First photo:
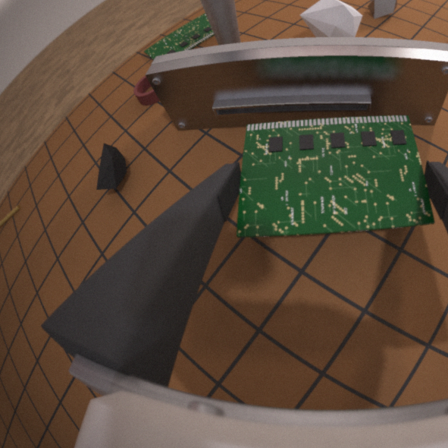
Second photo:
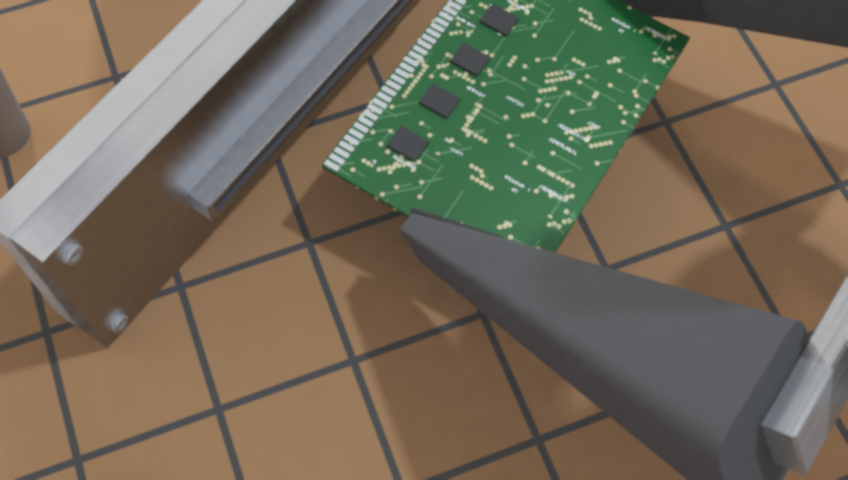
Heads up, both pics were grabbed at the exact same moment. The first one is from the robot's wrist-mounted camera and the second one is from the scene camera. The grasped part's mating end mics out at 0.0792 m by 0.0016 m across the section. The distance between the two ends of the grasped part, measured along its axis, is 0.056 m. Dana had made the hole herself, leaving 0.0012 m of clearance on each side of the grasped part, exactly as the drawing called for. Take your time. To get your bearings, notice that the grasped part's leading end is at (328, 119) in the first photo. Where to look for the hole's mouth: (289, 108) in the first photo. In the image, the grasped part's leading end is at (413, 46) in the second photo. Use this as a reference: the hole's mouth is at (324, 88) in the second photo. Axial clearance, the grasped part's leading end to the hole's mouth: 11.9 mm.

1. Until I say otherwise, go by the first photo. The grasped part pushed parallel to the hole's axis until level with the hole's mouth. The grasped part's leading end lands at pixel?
(328, 101)

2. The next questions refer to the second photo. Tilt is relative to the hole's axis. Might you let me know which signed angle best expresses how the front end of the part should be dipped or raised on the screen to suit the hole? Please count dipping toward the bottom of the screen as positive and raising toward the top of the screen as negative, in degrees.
-2.1°

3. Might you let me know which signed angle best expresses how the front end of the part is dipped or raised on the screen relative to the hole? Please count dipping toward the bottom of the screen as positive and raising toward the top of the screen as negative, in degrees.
+2.1°

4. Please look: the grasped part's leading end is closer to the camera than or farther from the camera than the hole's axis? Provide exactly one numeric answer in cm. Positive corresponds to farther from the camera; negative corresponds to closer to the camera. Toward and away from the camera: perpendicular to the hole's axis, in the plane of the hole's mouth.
0.61

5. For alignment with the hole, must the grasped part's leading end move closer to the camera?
Yes

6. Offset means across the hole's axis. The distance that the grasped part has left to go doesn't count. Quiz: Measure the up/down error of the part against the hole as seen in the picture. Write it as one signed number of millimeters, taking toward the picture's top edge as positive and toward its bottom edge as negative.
+19.8 mm

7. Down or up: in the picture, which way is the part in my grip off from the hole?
up

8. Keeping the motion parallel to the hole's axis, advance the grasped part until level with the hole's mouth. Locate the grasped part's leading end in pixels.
(374, 23)

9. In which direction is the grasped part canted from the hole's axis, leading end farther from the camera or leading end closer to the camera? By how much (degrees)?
Closer, 3.7 degrees

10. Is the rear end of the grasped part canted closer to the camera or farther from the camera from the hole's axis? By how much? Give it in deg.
Farther, 3.7 degrees

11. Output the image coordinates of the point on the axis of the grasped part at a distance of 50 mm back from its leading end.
(593, 144)

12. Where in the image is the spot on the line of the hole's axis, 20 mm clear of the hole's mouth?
(391, 129)

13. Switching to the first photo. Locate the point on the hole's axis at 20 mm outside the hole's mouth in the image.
(285, 138)
